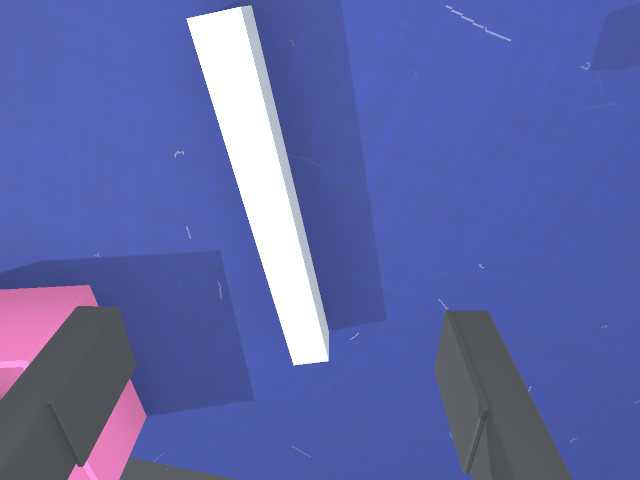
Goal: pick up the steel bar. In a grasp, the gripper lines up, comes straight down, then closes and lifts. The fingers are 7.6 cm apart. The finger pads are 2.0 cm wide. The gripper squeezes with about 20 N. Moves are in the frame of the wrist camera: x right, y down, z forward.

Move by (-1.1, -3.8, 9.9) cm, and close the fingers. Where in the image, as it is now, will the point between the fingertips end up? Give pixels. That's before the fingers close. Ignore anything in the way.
(277, 211)

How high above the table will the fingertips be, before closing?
0.8 cm

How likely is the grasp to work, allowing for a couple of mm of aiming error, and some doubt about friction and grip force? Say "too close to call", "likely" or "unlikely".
likely

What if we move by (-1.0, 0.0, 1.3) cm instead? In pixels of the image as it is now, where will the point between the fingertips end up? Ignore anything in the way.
(249, 327)

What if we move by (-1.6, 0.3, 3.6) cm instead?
(245, 321)
